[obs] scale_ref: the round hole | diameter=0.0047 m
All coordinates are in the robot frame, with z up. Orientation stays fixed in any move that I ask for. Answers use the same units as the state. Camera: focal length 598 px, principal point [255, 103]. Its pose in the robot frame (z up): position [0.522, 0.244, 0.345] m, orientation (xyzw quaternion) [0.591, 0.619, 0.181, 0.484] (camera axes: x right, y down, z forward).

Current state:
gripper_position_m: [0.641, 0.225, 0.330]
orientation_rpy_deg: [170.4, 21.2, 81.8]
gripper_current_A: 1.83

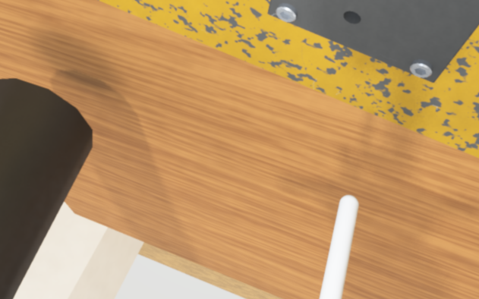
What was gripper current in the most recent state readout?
1.83 A
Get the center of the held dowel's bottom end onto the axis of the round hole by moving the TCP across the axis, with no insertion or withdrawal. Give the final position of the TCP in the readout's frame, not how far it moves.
[0.631, 0.212, 0.330]
